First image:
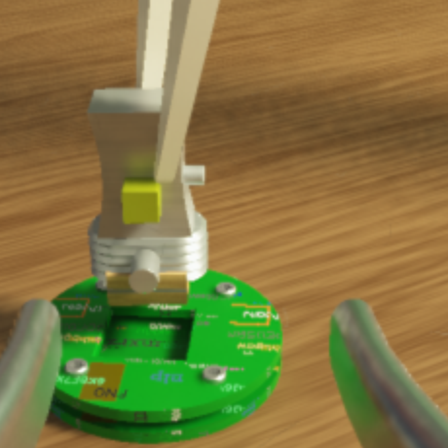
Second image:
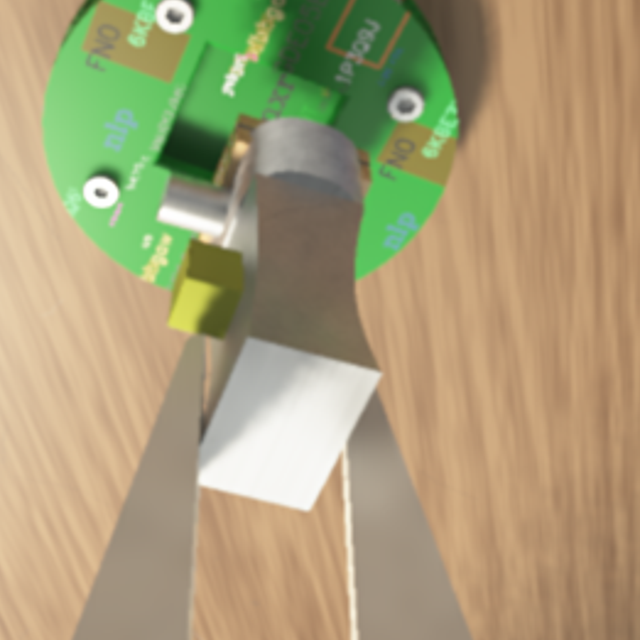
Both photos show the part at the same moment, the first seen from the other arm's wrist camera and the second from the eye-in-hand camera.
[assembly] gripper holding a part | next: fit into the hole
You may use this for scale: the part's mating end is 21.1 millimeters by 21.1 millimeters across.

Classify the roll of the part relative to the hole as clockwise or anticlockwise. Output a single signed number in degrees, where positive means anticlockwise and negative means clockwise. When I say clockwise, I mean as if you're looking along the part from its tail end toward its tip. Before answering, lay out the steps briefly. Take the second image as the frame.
Across its tip, its midline runs from (221, 166) to (341, 201)
Matched to the hole, that would run from (223, 162) to (339, 205)
So it's rolled about 5° anticlockwise
Answer: 5
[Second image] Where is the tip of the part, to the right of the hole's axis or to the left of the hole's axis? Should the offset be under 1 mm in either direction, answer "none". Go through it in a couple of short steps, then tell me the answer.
Tip at (282, 183), hole at (249, 131)
Gap along the axis ≈ 11.0 mm
Pushed straight in, it lands at (281, 147)
Its miss has a component of 32.4 px to the right
Scale that way ≈ 6.03 px/mm
Offset = 32.4 / 6.03 = 5.4 mm
Answer: right
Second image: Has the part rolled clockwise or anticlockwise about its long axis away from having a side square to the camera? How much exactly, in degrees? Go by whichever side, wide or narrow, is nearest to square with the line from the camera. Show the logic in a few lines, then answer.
Across its tip, its midline runs from (221, 166) to (341, 201)
Square to the camera, that would run from (219, 183) to (345, 184)
So it's rolled about 19° clockwise
Answer: 19 deg clockwise
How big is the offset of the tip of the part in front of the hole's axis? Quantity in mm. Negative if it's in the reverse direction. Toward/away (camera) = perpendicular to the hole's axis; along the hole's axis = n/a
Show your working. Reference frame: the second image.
The second image: tip at (282, 183), hole at (249, 131)
The first image: tip at (150, 284), hole at (146, 330)
Let g be the gap along the axis, d the offset away from the second image's camera, and s the offset to the right in the second image
s ≈ 5.4 mm
In the second image it looks 8.1 mm out along the axis: 0.51 g + 0.86 d - 0.02 s = 8.1
In the first image it looks 12.4 mm out along the axis: 0.82 g + 0.12 d + 0.56 s = 12.4
Solving: g = 11.0 mm, d = 3.0 mm
Answer: -3.0
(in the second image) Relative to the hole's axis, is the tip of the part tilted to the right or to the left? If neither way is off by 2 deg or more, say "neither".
neither
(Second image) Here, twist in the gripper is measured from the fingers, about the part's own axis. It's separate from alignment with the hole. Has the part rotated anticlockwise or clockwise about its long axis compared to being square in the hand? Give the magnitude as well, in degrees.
19 deg clockwise
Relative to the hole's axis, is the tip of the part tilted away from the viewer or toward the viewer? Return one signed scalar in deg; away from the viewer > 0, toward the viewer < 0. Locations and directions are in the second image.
1
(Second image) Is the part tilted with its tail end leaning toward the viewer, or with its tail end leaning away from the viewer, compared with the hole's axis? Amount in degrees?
1 deg toward
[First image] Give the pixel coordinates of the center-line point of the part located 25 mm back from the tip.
(146, 203)
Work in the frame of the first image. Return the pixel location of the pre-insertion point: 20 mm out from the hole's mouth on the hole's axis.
(142, 267)
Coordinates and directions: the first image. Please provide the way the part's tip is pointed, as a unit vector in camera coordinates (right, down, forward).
[0.04, 0.90, 0.44]
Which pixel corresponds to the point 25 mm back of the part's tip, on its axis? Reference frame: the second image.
(281, 280)
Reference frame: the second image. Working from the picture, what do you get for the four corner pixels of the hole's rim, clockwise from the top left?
(208, 44), (346, 97), (286, 210), (156, 163)
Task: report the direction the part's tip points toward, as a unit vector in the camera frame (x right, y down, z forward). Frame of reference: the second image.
[0.01, -0.56, 0.83]
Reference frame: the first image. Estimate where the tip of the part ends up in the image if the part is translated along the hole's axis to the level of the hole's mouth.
(152, 318)
